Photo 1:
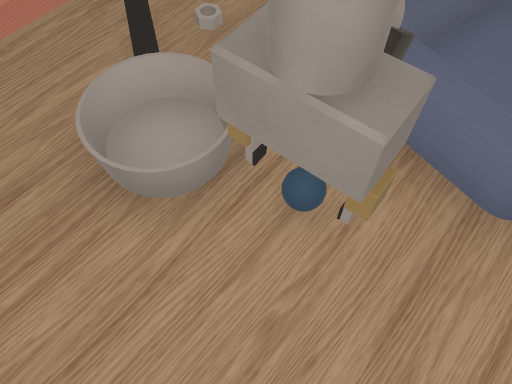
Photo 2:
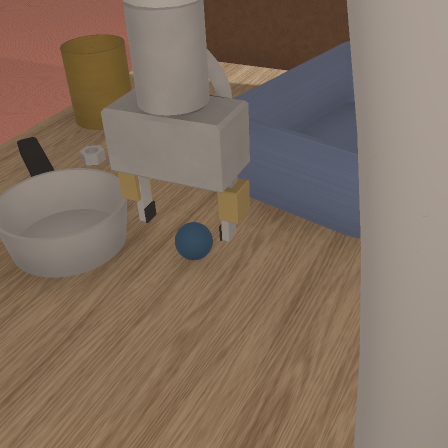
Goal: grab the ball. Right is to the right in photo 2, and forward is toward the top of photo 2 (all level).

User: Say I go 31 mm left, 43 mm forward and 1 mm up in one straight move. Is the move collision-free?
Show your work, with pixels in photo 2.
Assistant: Path of the gripper's tip: (187, 227) to (155, 200)
Height above the table: 42 mm to 43 mm
After 30 mm, a finger hits the pan at (123, 202).
Answer: No.
